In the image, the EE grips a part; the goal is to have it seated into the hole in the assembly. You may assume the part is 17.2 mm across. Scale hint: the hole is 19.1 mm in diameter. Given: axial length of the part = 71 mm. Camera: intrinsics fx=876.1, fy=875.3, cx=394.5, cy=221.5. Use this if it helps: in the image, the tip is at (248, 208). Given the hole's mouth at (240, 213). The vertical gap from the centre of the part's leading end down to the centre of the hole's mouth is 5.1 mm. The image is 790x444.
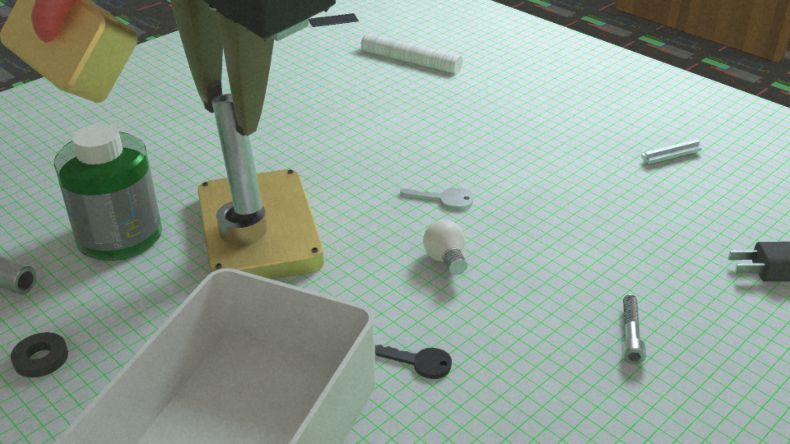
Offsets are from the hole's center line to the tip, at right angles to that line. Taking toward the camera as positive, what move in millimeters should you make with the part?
-2.6 mm

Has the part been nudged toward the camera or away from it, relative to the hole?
Toward it

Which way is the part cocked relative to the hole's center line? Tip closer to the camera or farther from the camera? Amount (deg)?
closer, 11 degrees
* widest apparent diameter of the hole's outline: 31 px
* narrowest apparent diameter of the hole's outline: 18 px
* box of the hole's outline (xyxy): [225, 204, 256, 222]
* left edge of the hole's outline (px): (225, 215)
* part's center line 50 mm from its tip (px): (233, 131)
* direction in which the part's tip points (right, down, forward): [0.10, 0.89, 0.44]
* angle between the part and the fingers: 21 degrees
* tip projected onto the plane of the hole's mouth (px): (249, 214)
